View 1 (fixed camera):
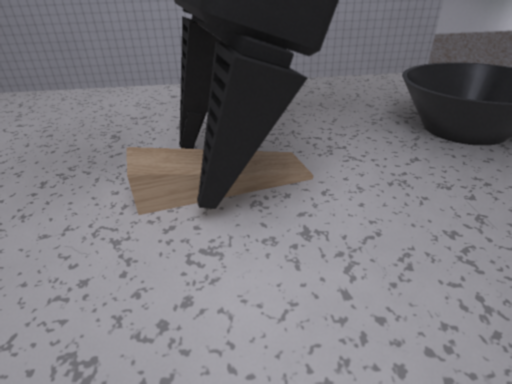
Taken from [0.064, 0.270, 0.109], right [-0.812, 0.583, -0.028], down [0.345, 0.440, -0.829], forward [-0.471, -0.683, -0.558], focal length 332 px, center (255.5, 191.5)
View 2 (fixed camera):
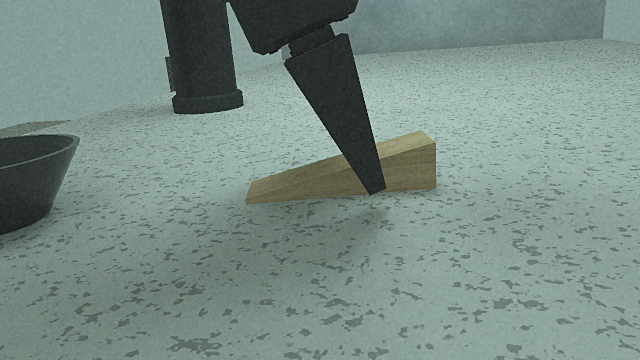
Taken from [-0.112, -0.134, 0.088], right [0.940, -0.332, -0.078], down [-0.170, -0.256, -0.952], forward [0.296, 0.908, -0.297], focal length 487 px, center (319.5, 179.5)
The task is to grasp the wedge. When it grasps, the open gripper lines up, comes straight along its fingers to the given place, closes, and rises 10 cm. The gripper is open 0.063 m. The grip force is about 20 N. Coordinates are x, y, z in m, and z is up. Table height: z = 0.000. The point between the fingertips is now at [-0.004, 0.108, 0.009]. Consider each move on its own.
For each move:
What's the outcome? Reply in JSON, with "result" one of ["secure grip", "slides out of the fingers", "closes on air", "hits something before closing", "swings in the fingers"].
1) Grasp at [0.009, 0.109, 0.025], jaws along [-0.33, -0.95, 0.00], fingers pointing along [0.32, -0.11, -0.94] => {"result": "closes on air"}
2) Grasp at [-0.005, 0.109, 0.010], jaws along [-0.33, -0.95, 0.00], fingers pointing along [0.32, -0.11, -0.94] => {"result": "secure grip"}
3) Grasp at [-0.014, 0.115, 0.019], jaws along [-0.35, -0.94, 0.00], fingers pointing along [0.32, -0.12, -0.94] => {"result": "closes on air"}
